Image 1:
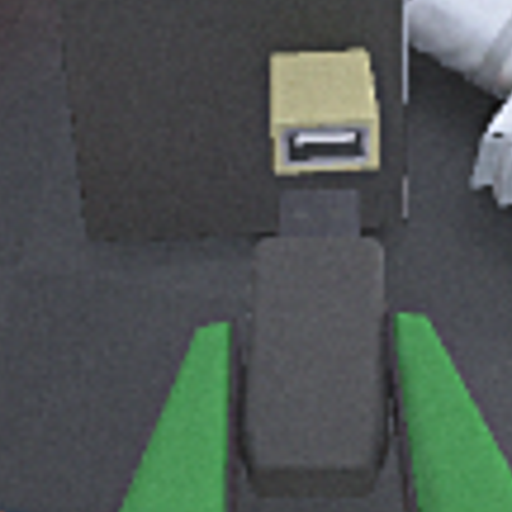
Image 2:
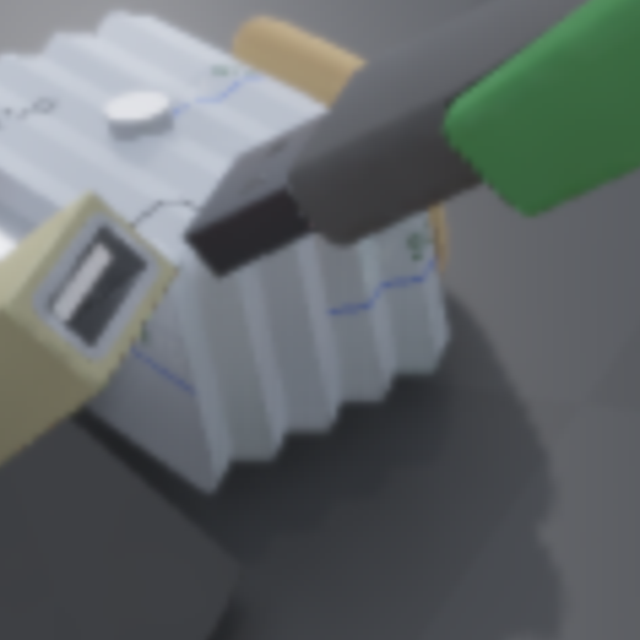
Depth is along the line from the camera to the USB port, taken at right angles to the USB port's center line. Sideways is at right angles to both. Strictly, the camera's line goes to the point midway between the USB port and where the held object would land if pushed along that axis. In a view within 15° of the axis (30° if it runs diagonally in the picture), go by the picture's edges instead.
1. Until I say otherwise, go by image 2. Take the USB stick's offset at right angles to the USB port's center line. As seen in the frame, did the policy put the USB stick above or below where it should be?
Below
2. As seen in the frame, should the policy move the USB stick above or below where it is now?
Above
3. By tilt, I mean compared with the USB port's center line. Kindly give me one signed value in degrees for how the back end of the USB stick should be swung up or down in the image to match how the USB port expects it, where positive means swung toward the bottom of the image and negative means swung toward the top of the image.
-9°
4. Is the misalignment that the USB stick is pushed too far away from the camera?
No
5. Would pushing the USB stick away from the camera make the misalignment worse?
No
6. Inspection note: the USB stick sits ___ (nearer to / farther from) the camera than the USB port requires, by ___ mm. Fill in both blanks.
Nearer to, 1 mm
